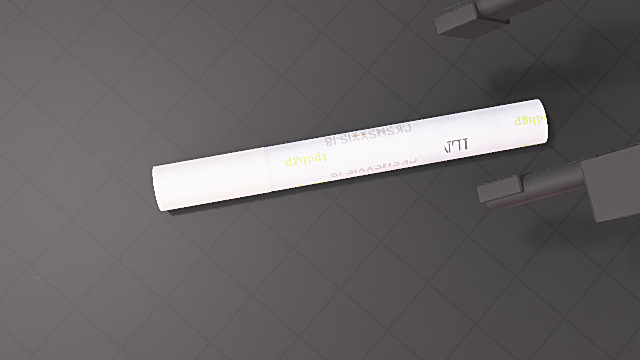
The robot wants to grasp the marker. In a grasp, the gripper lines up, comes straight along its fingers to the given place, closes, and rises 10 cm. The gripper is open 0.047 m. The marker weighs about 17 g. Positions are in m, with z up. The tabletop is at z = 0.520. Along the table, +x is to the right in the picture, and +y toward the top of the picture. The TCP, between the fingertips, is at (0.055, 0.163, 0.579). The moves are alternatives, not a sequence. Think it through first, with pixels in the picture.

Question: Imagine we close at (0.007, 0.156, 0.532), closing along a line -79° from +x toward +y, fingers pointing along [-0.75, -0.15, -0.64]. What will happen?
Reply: Open fingertips: (306, 92) and (332, 221)
Their height above the table: 0.012 m
Way in: clear.
The fingers overlap it by 0.018 m from their tips.
Width at the pads: 0.015 m
Once gripped, the pads press on it head-on.
Weight: about 17 g
Center of mass: (349, 155)
The pads can hold that.
Answer: It's held firmly, and lifts cleanly.

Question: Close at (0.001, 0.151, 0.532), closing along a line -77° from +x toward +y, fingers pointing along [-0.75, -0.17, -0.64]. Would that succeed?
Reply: Open fingertips: (287, 107) and (316, 235)
Their height above the table: 0.012 m
Way in: clear.
The fingers overlap it by 0.017 m from their tips.
Width at the pads: 0.015 m
Once gripped, the pads press on it head-on.
Weight: about 17 g
Center of mass: (349, 155)
The pads can hold that.
Answer: Yes

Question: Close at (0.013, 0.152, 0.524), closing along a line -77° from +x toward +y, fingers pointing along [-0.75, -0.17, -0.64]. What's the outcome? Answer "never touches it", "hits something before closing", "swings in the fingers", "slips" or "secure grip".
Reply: Open fingertips: (322, 107) and (350, 232)
Their height above the table: 0.004 m
Way in: a finger hits the table at (347, 91).
Answer: hits something before closing
